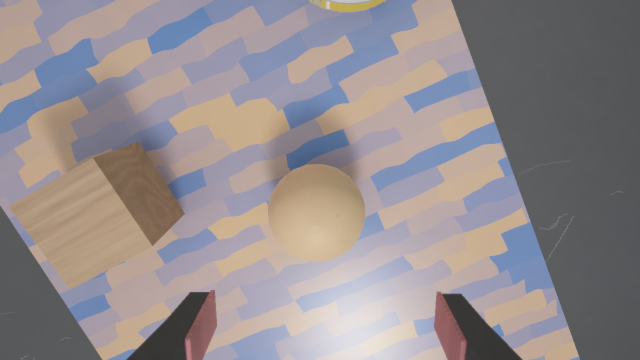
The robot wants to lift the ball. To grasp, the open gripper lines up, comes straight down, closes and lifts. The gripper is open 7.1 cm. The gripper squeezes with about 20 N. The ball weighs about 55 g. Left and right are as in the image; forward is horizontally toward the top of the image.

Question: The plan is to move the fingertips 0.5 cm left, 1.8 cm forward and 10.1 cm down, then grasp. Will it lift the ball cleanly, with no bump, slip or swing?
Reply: No.

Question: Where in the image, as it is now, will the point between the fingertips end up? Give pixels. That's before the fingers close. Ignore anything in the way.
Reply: (317, 179)

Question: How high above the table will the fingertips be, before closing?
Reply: 3.7 cm
